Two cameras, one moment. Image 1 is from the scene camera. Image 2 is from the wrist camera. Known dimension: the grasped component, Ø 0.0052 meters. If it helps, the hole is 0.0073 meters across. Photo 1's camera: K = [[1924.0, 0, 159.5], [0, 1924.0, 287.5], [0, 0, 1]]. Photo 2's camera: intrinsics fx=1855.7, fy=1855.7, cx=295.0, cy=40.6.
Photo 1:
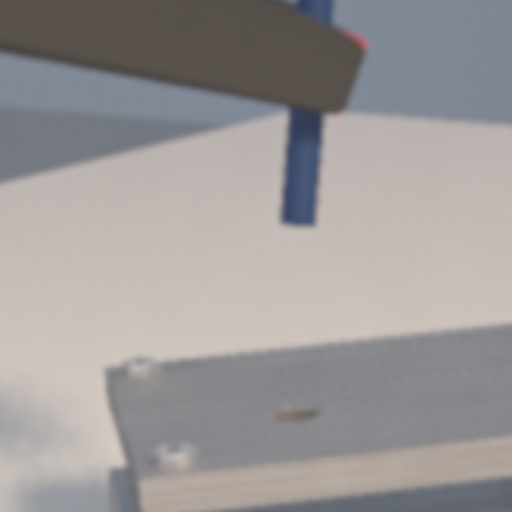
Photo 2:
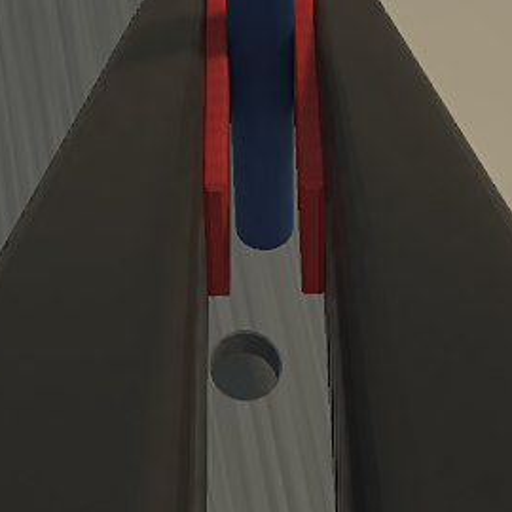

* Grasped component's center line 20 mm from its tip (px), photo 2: (261, 90)
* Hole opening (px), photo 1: (294, 414)
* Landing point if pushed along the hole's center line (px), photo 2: (254, 344)

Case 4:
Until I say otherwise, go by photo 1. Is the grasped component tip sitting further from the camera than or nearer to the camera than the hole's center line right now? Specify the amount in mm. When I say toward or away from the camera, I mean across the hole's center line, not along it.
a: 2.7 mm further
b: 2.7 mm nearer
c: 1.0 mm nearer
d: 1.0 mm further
c

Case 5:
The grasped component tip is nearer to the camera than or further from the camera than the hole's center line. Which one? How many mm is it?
1.0 mm nearer
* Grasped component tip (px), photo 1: (297, 223)

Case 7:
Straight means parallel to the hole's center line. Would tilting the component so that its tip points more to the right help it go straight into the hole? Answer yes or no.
yes

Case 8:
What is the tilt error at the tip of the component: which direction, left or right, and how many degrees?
Left, 8°
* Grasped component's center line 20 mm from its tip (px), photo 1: (308, 84)
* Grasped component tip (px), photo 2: (264, 225)
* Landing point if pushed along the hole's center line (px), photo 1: (310, 415)
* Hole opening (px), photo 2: (244, 365)
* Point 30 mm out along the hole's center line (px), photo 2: (254, 243)

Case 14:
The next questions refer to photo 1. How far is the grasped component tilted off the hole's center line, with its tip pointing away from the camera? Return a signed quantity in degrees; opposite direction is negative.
-3
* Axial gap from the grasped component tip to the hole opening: 28.8 mm
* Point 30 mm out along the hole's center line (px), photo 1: (281, 215)

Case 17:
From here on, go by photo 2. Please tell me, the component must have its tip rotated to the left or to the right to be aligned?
To the left.

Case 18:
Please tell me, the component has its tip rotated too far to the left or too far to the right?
Too far to the right.

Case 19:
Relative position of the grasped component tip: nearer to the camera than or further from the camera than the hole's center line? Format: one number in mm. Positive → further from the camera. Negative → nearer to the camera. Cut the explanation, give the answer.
2.4

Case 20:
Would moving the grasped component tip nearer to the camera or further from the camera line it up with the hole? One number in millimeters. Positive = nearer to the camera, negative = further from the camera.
2.4
